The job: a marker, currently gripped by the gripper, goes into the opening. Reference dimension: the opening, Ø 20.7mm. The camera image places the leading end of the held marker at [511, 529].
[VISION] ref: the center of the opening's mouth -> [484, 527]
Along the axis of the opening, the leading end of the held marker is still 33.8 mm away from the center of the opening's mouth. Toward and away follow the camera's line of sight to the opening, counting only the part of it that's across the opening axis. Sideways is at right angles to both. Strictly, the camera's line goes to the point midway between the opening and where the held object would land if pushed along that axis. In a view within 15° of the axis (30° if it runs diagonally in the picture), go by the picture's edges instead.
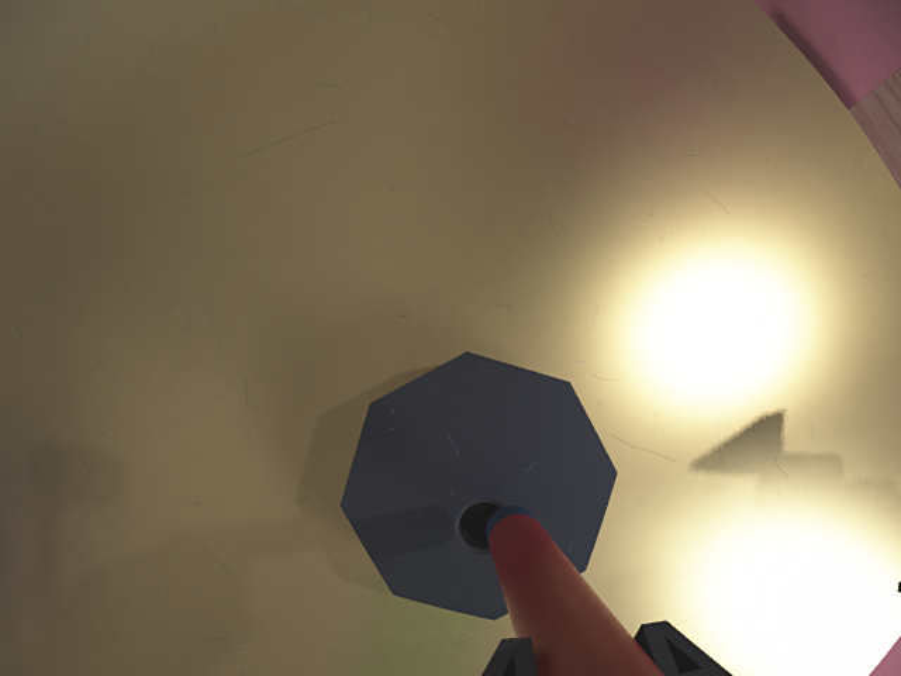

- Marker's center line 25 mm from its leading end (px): [522, 550]
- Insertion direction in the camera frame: [-0.02, 0.13, 0.99]
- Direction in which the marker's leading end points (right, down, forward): [0.00, 0.15, 0.99]
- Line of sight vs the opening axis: 16°
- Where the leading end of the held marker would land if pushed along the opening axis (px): [499, 508]
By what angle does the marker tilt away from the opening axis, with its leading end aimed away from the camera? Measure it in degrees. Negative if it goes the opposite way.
1
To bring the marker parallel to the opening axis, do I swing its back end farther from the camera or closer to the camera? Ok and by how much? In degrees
1° farther
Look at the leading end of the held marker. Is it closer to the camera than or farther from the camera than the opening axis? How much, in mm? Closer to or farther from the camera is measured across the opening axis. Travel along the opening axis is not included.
5.1 mm closer
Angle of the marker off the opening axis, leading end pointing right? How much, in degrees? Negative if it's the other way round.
0
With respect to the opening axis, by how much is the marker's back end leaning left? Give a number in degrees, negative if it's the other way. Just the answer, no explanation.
0
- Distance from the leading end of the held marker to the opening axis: 10.3 mm
